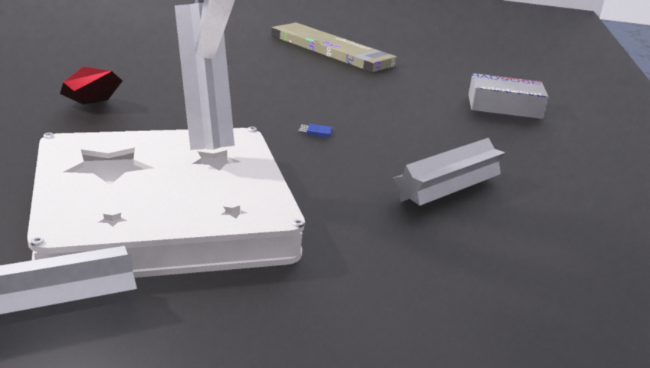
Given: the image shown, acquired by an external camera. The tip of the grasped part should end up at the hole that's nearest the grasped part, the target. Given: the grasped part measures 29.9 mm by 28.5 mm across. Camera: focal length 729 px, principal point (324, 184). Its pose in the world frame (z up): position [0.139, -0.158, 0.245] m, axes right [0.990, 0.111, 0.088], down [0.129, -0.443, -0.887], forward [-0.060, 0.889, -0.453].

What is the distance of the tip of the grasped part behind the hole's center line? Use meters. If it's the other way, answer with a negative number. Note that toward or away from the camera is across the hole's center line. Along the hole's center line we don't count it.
-0.004

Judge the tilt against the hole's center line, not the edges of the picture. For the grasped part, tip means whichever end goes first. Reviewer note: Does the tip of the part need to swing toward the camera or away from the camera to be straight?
The tip needs to swing 18° away from the camera.

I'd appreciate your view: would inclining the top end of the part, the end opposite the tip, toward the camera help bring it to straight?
Yes

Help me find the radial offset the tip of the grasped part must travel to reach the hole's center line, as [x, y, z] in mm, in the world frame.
[1.1, 4.7, 0.0]

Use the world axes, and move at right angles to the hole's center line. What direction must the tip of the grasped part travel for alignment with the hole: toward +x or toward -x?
+x

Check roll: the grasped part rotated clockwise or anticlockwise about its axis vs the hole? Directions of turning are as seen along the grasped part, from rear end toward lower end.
clockwise

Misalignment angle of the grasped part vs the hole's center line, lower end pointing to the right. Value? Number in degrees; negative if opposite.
+7

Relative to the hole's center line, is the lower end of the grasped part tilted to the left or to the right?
right
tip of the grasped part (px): (212, 147)
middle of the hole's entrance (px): (215, 159)
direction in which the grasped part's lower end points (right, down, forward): [0.07, 0.98, 0.18]
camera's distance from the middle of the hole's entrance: 51.2 cm
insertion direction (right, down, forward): [-0.09, 0.89, 0.45]
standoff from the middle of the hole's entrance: 0.011 m
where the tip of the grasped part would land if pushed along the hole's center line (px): (212, 161)
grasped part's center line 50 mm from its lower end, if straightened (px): (213, 77)
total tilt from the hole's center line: 19°
